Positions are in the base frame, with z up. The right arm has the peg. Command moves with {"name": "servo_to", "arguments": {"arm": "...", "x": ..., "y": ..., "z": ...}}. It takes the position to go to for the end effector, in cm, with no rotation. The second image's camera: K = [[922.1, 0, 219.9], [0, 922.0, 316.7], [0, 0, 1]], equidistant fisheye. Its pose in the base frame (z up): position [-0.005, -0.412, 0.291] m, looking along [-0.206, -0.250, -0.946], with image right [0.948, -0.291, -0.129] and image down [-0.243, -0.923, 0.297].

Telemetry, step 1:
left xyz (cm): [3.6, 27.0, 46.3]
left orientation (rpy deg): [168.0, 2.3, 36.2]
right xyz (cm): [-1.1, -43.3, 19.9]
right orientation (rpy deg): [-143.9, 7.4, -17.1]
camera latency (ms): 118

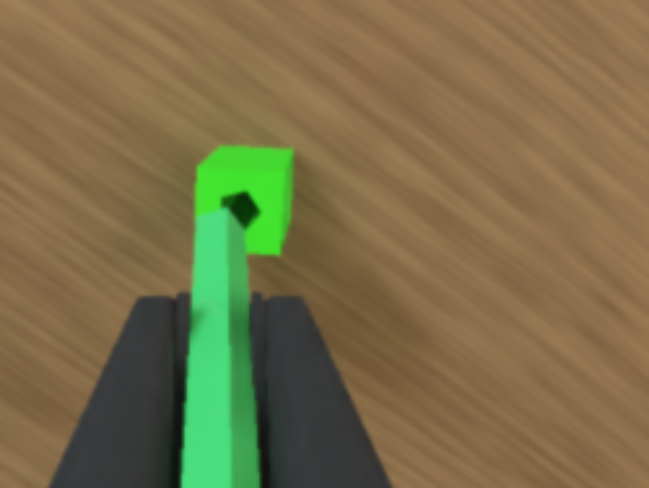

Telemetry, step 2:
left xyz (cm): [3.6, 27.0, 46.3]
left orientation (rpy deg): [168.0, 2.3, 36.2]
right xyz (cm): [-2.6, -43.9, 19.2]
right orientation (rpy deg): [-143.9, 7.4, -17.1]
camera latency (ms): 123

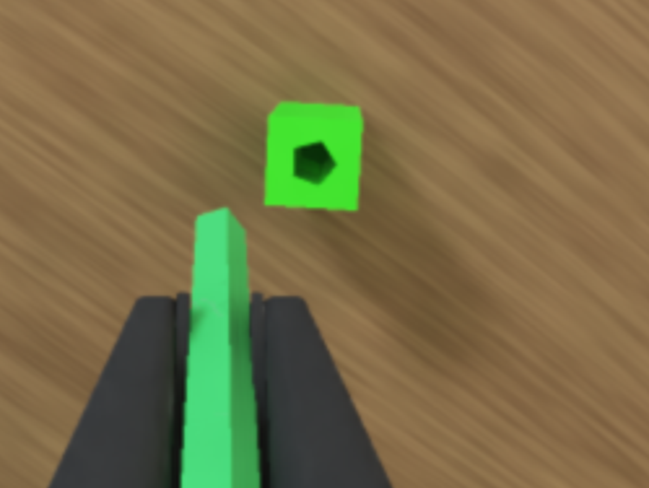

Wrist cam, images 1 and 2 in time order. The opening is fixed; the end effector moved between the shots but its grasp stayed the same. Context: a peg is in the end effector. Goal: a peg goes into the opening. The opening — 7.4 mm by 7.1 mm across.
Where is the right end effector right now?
[-2.6, -43.9, 19.2]
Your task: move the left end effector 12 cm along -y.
{"name": "servo_to", "arguments": {"arm": "left", "x": 3.6, "y": 15.0, "z": 46.3}}
